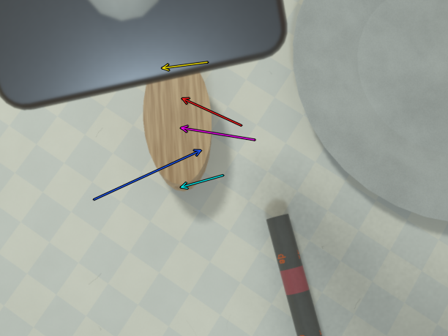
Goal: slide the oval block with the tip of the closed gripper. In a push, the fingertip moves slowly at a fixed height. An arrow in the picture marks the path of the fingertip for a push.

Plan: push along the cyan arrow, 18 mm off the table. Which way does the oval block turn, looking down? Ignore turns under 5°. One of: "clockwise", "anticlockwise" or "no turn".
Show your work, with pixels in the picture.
The push goes from (223, 175) to (181, 187).
In the picture, it goes mostly left.
The center of mass is at (178, 123).
The push's line passes below the center of mass.
Pushing left, below the center of mass, turns it clockwise.
Answer: clockwise
